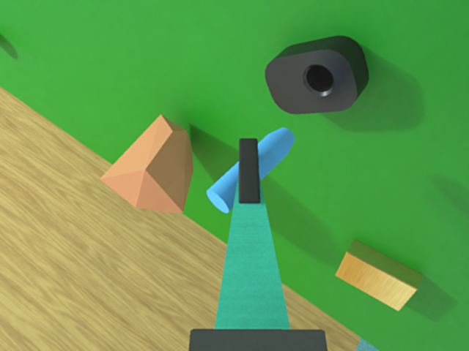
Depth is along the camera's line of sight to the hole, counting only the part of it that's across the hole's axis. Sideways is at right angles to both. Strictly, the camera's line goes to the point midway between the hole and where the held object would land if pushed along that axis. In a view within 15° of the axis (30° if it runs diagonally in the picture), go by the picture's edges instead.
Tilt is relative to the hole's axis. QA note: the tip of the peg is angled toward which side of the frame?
Right
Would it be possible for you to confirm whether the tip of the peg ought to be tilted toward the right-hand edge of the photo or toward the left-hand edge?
It ought to be tilted toward the left-hand edge.
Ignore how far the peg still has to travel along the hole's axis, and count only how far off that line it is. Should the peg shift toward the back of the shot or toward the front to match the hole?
Toward the front
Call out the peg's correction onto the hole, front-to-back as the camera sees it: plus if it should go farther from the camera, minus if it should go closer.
-17 mm
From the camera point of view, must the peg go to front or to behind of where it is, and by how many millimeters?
To front, 17 mm
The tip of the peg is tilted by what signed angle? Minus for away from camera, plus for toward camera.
+12°
